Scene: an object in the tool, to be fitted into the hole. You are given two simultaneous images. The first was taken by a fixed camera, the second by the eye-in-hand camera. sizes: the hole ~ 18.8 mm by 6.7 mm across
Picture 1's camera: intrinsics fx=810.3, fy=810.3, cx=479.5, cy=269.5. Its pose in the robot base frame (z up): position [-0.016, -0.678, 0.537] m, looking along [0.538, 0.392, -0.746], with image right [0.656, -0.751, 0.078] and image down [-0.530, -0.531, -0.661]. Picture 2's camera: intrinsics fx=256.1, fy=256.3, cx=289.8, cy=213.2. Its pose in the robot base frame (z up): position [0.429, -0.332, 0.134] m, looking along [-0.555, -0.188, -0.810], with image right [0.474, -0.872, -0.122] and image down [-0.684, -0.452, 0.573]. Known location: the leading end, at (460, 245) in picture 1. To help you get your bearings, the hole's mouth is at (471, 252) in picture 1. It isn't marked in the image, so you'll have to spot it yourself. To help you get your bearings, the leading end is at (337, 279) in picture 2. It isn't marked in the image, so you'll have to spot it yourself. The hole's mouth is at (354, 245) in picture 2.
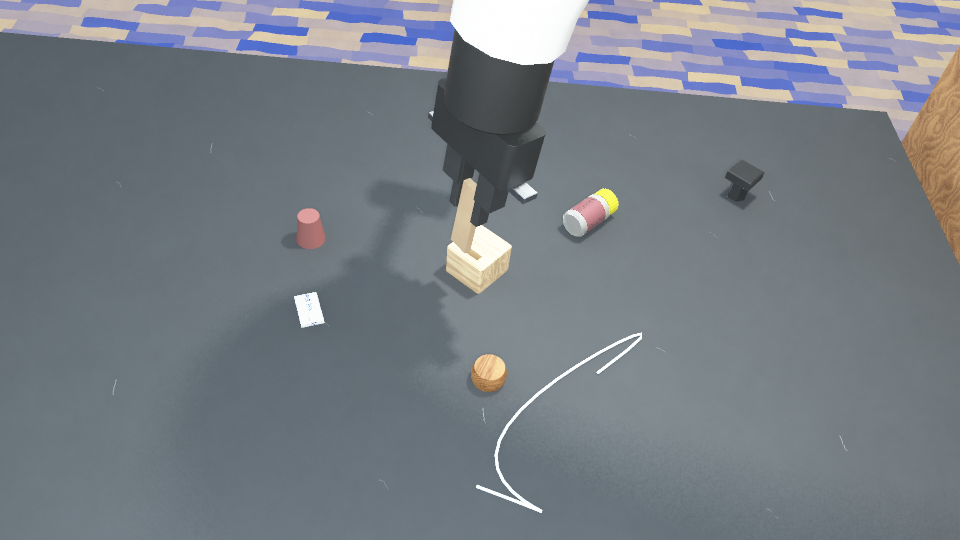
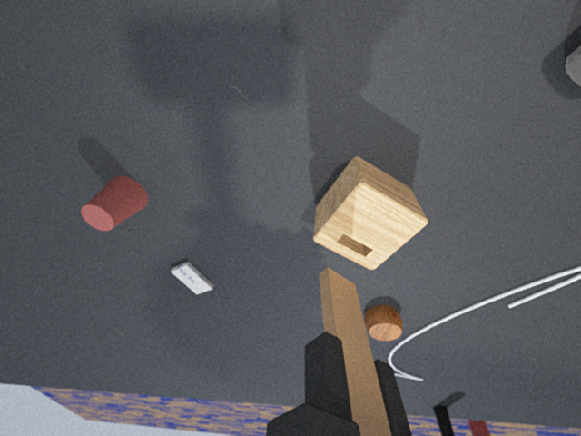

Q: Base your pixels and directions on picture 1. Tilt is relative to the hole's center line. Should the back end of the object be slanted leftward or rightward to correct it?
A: It should be slanted leftward.
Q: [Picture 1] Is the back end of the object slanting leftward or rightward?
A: It slants rightward.
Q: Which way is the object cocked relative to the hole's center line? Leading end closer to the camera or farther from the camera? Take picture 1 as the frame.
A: closer
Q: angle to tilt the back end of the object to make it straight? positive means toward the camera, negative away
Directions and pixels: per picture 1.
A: +2°
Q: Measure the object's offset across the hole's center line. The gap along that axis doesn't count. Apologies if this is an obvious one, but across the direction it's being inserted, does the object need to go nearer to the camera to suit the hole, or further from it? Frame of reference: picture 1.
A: further
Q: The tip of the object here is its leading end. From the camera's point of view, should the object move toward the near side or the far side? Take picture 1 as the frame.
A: Toward the far side.
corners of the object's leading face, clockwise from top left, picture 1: (450, 239), (456, 237), (470, 250), (464, 253)
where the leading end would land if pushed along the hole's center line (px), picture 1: (459, 258)
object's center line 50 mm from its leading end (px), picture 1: (470, 200)
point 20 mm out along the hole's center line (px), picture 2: (358, 275)
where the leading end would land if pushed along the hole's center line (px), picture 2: (336, 256)
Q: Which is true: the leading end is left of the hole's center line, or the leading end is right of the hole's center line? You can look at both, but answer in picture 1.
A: left
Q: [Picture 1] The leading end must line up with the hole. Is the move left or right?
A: right
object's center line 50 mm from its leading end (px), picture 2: (356, 391)
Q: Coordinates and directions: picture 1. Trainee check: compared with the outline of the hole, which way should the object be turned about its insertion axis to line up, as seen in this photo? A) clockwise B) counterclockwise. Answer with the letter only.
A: B
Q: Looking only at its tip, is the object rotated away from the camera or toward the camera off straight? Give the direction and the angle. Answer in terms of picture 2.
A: Away from the camera, 2°
